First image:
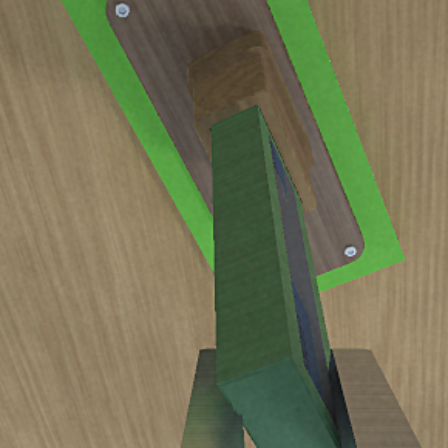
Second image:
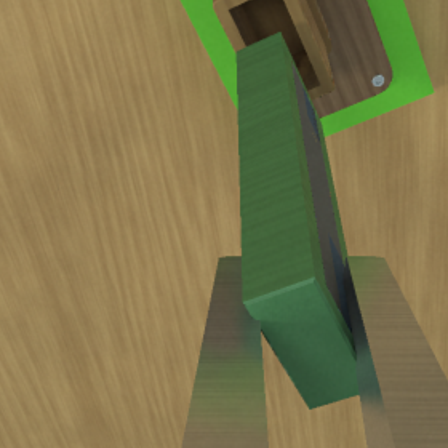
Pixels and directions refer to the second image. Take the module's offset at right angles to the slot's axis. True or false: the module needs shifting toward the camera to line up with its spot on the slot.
True

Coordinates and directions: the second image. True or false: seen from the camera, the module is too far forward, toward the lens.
False

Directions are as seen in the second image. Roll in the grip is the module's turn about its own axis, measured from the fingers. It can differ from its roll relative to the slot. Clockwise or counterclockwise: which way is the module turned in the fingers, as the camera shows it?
counterclockwise
